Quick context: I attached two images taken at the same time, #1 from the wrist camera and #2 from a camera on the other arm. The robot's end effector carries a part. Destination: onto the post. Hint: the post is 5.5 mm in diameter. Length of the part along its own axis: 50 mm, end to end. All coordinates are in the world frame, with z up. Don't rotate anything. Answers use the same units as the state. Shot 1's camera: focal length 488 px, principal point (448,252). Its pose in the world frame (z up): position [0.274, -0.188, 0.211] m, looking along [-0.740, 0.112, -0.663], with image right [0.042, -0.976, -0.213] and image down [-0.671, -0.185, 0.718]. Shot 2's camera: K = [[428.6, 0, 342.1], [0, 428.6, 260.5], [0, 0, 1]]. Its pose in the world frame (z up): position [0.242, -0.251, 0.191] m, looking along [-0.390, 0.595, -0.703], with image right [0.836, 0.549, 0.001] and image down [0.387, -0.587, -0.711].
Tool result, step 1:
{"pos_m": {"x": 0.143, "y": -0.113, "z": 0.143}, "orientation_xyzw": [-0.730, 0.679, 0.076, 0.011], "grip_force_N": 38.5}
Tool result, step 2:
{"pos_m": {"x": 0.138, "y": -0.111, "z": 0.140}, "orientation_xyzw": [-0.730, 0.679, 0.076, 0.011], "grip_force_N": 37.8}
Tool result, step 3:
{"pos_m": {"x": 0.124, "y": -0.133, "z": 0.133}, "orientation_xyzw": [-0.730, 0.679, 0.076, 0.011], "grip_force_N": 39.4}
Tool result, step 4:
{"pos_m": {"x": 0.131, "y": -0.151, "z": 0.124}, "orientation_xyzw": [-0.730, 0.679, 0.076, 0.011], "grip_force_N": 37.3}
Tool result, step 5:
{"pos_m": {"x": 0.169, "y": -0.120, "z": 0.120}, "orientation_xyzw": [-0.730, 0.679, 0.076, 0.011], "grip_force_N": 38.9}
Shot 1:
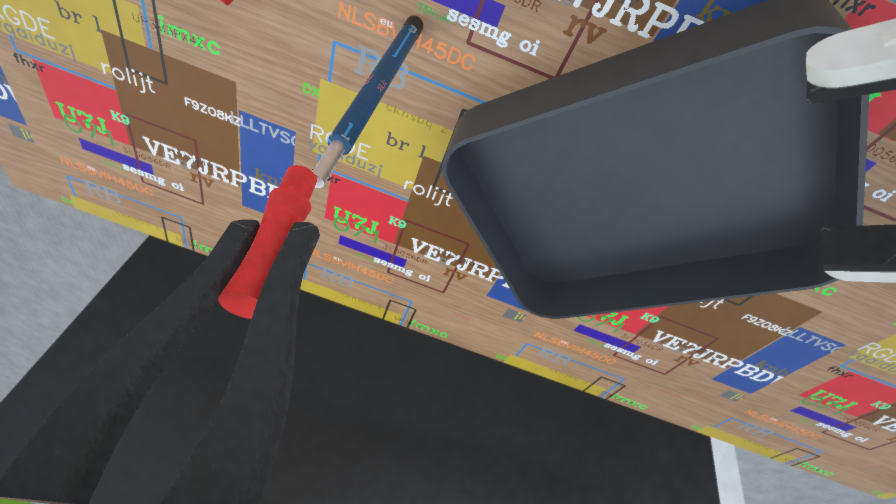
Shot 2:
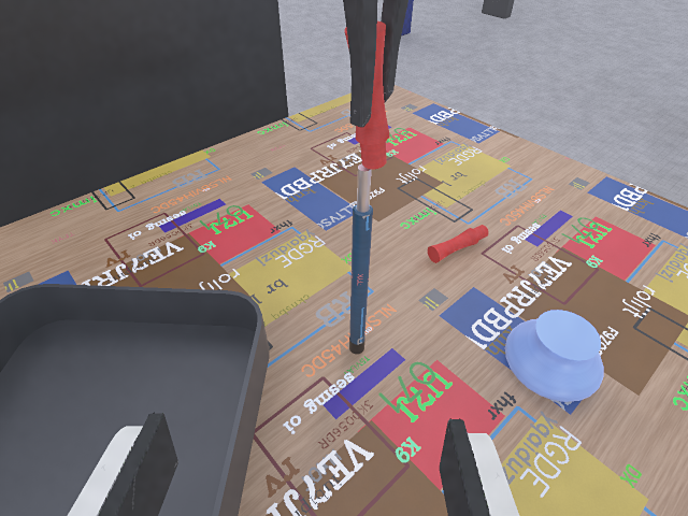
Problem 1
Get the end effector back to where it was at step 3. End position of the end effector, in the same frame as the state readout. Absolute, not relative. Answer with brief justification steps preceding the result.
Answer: Now at {"x": 0.169, "y": -0.120, "z": 0.120}
Move by {"x": -0.045, "y": -0.013, "z": 0.013}
x: 0.169 - 0.045 = 0.124
y: -0.120 - 0.013 = -0.133
z: 0.120 + 0.013 = 0.133
So: {"x": 0.124, "y": -0.133, "z": 0.133}

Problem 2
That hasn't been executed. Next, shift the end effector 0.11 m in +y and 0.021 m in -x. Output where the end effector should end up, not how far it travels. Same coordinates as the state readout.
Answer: {"x": 0.148, "y": -0.010, "z": 0.120}

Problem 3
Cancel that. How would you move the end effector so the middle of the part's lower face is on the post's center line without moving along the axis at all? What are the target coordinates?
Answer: {"x": 0.167, "y": -0.124, "z": 0.120}
